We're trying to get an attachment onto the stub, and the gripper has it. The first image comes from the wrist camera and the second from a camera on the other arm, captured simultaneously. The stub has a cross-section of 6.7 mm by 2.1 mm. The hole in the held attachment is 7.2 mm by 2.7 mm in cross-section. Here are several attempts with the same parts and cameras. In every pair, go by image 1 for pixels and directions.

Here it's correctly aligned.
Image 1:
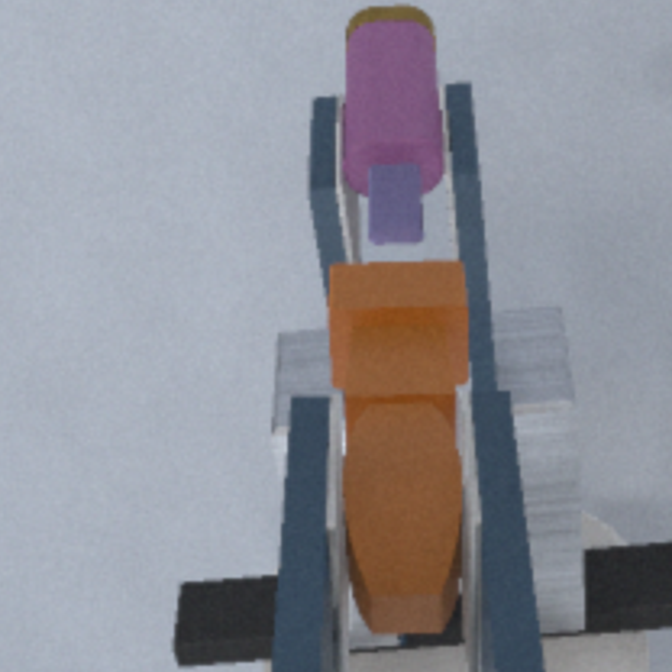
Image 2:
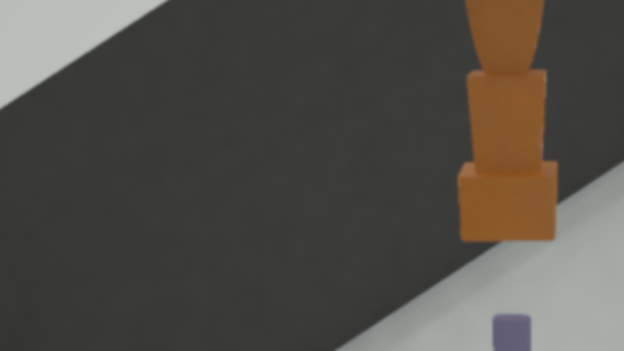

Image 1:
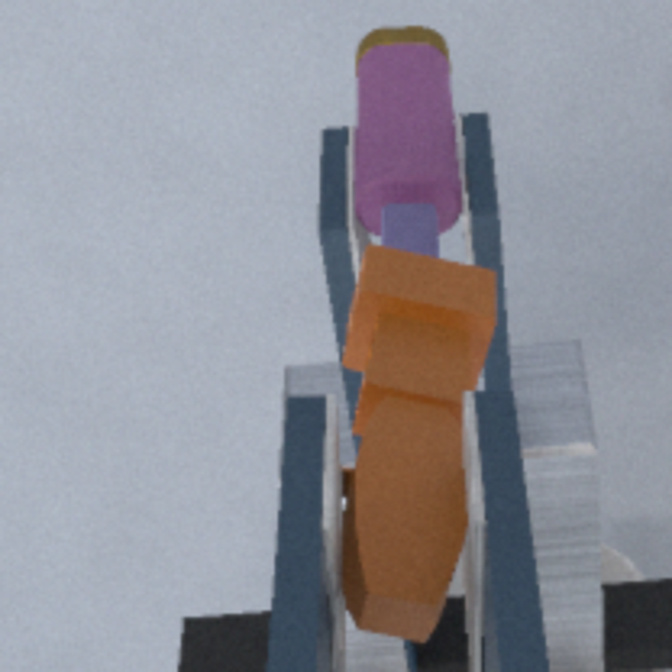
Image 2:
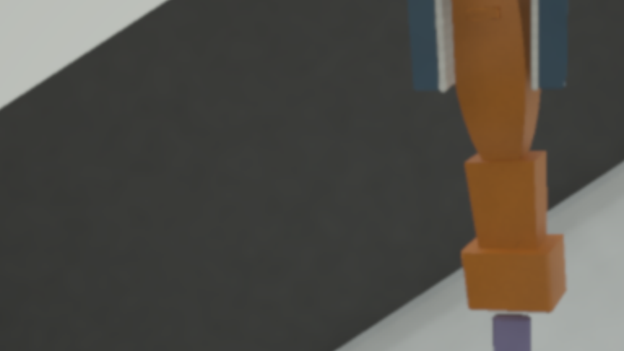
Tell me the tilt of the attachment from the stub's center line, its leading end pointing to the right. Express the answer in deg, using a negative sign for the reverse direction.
3.9
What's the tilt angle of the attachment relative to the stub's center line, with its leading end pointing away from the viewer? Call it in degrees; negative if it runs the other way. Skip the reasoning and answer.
-0.2
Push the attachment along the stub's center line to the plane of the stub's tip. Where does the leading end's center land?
(421, 282)
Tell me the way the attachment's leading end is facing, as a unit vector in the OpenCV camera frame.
[0.06, -0.62, 0.78]

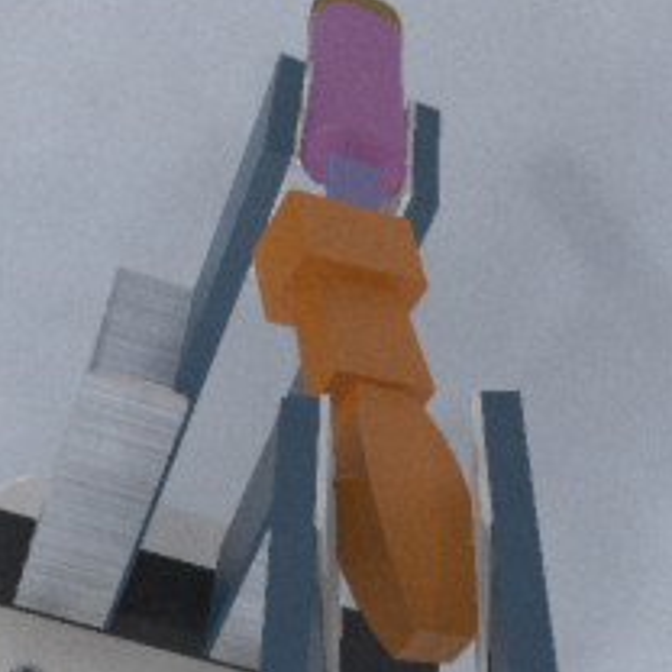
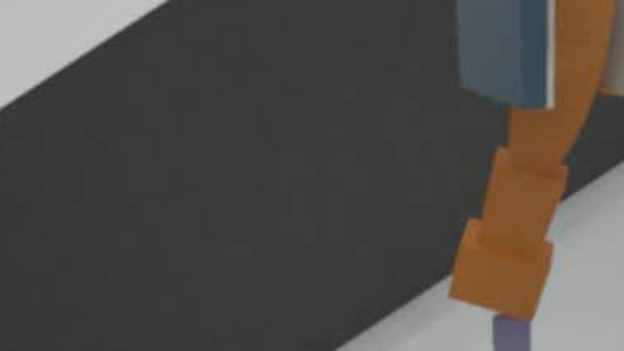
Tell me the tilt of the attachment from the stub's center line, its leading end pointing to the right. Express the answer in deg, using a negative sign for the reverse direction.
-11.5
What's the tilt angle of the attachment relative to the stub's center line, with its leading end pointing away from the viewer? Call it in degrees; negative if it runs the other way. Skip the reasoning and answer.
-15.3
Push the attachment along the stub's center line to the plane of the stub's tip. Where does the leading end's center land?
(330, 222)
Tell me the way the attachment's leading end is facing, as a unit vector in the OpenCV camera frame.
[-0.19, -0.78, 0.60]
